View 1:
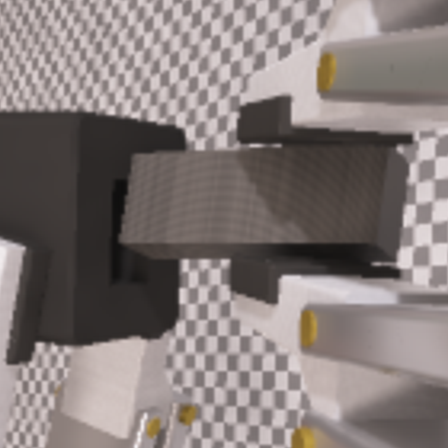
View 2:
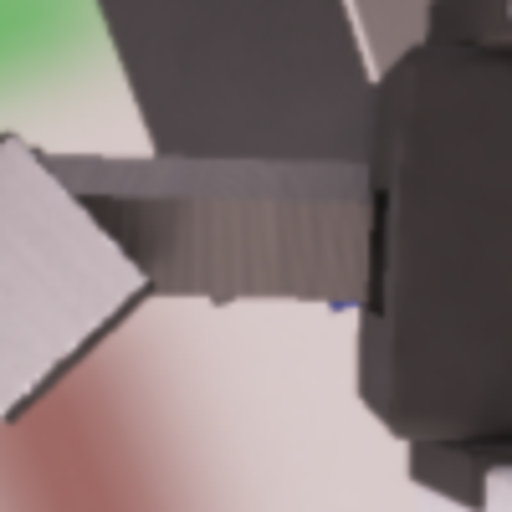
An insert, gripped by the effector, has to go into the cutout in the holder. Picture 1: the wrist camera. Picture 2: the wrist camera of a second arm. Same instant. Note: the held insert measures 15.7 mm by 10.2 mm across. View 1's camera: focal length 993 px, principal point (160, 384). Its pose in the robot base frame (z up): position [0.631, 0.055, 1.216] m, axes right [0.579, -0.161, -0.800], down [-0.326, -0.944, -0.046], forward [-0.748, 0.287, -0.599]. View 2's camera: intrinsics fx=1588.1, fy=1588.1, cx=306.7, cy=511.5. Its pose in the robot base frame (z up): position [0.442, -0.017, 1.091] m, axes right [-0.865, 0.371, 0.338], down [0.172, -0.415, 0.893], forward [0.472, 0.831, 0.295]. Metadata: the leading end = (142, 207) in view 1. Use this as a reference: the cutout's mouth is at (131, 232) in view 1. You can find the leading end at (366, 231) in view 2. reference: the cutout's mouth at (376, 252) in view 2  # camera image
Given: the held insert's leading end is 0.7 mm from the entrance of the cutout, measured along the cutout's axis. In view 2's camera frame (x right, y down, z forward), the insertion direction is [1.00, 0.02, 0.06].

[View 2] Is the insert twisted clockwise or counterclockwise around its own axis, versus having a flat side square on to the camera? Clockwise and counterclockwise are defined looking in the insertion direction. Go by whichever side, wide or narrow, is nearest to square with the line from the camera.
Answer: clockwise
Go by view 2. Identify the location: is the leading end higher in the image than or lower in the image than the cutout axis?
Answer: higher
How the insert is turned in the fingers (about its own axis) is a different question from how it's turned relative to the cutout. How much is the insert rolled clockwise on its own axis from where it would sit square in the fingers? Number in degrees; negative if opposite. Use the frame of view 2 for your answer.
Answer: +17
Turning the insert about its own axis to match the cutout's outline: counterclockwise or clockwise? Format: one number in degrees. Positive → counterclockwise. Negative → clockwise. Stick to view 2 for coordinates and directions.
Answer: +17
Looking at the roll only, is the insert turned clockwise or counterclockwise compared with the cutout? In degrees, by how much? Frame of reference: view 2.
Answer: clockwise, 17°
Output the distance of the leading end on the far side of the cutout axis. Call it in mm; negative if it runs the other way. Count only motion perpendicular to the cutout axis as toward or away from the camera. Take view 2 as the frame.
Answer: +4
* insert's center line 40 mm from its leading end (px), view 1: (359, 203)
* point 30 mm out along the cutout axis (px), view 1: (288, 243)
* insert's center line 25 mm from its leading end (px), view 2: (125, 223)
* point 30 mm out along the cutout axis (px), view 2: (78, 241)
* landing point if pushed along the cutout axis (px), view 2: (373, 231)
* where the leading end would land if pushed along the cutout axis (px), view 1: (138, 207)
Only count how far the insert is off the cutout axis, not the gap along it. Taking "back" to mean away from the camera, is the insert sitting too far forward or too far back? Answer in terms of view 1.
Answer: too far back
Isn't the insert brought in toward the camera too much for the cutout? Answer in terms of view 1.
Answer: No
